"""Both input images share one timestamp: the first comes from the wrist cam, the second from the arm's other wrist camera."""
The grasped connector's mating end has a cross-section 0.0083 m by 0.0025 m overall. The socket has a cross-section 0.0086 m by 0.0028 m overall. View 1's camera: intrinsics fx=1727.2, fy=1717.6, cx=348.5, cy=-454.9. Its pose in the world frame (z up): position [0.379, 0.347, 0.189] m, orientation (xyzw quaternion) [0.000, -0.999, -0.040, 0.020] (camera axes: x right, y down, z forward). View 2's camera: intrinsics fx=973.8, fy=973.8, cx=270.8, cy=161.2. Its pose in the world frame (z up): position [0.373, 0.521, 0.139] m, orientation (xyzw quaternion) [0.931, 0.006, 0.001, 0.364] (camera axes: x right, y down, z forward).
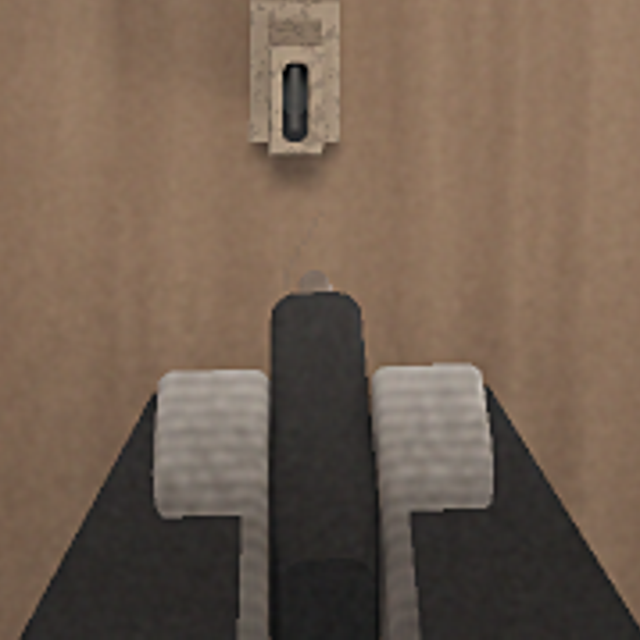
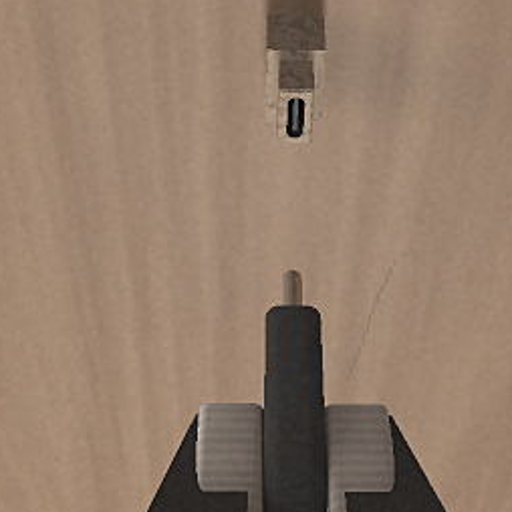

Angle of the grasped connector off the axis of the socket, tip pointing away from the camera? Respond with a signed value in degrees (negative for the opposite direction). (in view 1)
1
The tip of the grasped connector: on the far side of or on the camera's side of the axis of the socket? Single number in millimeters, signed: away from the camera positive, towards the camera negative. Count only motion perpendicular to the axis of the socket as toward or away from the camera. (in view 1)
2
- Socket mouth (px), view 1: [295, 102]
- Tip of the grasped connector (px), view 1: [314, 318]
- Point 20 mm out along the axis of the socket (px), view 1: [297, 190]
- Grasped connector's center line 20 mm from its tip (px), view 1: [320, 465]
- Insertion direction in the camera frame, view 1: [-0.04, -0.08, 1.00]
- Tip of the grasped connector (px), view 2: [291, 289]
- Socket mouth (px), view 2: [295, 118]
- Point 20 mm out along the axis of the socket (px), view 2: [297, 205]
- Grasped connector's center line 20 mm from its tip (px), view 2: [293, 423]
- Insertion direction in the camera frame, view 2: [0.00, -0.68, 0.73]
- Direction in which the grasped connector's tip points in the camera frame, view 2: [0.00, -0.69, 0.72]
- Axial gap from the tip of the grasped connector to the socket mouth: 38 mm
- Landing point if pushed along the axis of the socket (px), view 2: [288, 107]
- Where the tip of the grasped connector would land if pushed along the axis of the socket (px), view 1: [307, 123]
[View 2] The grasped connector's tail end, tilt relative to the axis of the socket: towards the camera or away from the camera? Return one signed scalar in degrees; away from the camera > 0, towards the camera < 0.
1
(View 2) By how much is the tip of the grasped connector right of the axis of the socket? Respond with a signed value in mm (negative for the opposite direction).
-1
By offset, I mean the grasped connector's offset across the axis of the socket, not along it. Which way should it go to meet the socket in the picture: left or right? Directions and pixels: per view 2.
Right
